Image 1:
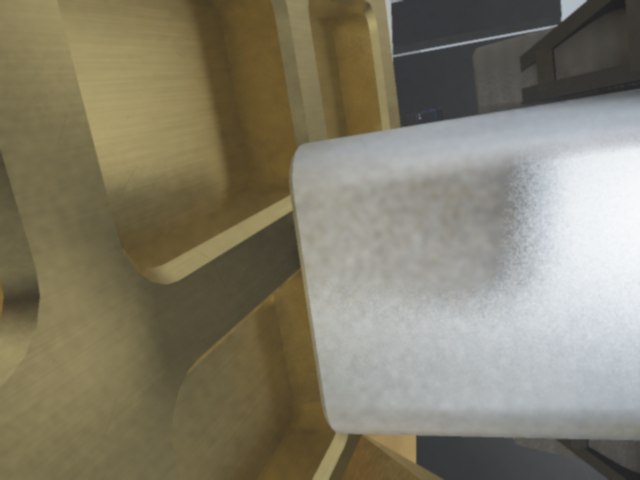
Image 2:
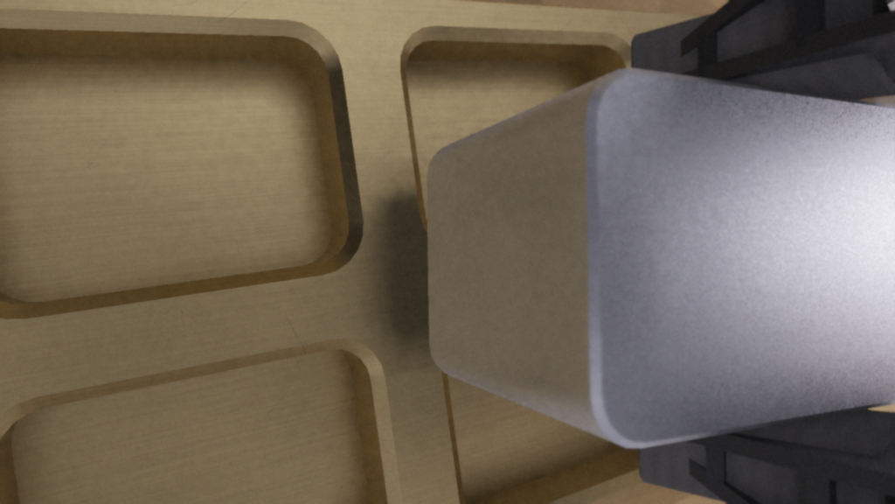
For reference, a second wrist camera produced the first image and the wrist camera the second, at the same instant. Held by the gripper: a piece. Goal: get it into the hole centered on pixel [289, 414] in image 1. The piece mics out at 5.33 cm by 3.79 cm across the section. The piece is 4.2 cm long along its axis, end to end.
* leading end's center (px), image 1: [359, 259]
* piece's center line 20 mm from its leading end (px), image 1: [485, 248]
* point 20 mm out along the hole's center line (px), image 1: [404, 421]
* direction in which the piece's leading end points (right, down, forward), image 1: [-0.94, 0.09, 0.33]
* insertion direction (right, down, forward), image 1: [-0.93, 0.06, 0.37]
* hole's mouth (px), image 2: [541, 135]
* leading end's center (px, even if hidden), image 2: [566, 258]
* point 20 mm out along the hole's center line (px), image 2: [609, 109]
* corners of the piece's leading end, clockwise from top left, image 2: [428, 146], [677, 162], [681, 351], [432, 375]
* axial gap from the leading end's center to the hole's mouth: 13.7 mm
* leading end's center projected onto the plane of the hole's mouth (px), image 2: [523, 261]
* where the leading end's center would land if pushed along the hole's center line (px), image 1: [284, 263]
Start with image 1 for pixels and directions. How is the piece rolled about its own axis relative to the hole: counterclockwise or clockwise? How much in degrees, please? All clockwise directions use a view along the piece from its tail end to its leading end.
clockwise, 7°
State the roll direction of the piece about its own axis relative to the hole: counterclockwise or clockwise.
clockwise
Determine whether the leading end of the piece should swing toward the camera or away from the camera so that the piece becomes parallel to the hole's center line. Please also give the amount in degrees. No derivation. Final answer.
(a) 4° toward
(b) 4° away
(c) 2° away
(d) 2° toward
c
